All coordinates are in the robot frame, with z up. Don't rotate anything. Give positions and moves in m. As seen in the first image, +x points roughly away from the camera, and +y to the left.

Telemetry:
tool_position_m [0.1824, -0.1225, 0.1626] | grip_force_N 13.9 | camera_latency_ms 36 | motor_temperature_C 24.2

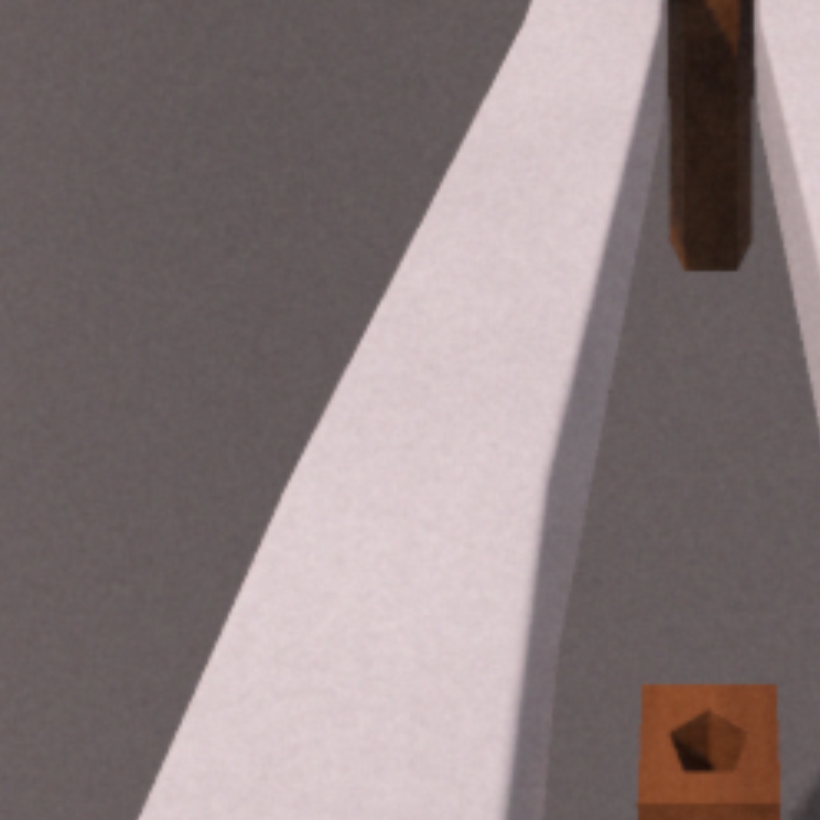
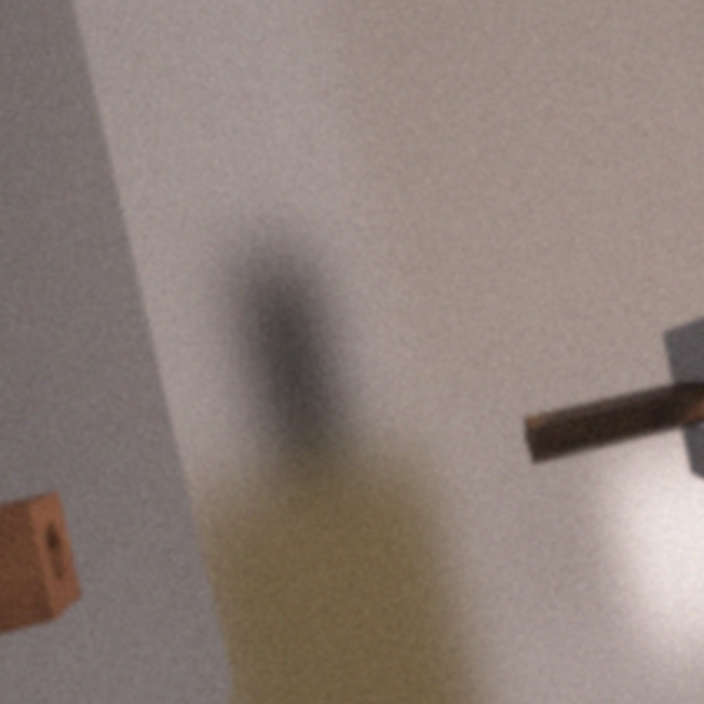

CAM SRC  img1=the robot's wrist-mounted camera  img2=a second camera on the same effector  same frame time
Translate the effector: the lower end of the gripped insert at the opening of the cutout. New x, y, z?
[0.1823, -0.1227, 0.0949]
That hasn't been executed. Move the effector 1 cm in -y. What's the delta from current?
[0.0000, -0.0100, 0.0000]
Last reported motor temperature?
24.2 C
